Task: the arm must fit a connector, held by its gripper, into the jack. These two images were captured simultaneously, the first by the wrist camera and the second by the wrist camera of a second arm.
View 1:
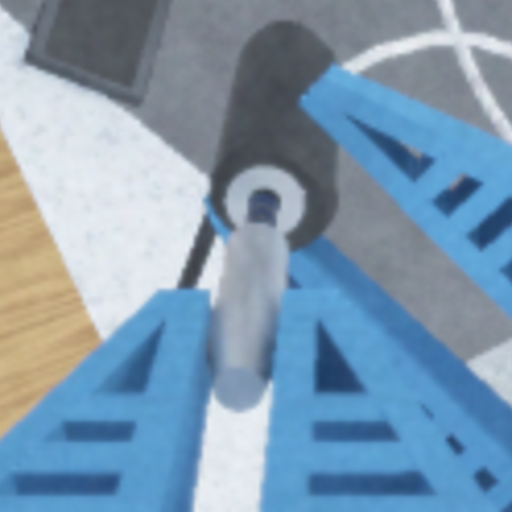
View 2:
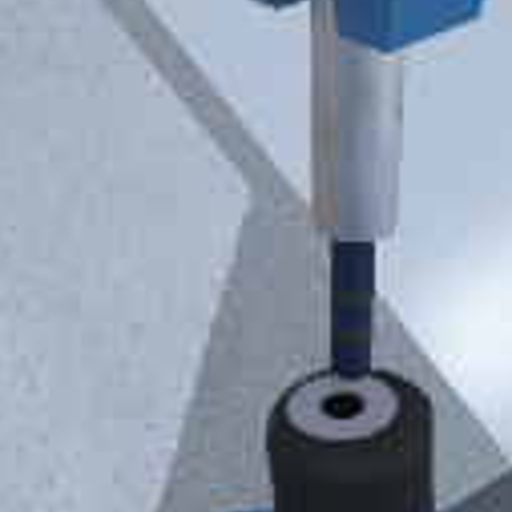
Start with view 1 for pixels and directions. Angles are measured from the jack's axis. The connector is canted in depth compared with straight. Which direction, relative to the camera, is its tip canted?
Away from the camera

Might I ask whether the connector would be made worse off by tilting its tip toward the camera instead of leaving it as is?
No

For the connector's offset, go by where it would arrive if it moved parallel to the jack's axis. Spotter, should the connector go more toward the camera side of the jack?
No

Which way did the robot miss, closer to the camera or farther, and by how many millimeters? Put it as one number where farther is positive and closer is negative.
-1.0 mm

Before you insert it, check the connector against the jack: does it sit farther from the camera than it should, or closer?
Closer
